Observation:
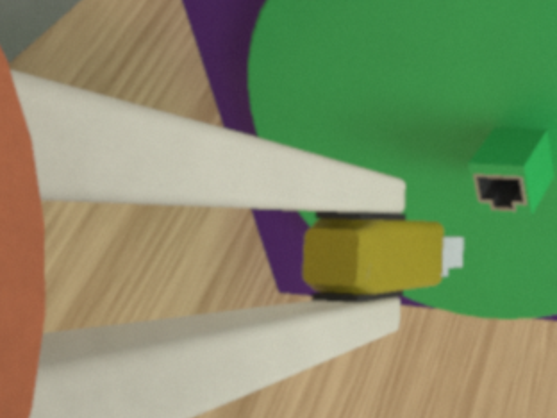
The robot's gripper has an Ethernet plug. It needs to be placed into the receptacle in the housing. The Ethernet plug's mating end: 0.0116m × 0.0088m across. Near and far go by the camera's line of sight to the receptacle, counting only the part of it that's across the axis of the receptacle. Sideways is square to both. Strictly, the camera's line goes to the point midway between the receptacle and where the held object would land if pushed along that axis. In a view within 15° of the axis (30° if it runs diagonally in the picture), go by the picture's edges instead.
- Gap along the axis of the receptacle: 36.3 mm
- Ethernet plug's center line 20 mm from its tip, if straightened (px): (401, 306)
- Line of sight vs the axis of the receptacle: 39°

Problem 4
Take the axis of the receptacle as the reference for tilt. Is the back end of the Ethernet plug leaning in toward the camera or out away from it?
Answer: toward

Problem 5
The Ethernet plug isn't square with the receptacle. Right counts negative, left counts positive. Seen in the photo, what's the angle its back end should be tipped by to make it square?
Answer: -18°

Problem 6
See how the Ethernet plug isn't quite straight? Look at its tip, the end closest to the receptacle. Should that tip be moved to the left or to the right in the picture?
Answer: Left
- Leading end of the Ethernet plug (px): (439, 250)

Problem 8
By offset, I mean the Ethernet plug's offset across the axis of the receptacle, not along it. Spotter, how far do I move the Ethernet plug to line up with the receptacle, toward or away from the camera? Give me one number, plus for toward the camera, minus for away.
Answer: -4.6 mm

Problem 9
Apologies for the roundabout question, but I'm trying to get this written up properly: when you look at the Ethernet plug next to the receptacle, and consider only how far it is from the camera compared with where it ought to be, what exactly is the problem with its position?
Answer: It's too close to the camera
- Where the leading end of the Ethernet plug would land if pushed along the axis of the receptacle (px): (494, 169)
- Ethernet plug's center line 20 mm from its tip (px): (401, 253)
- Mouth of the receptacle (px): (500, 189)
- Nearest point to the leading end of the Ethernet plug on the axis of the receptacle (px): (446, 272)
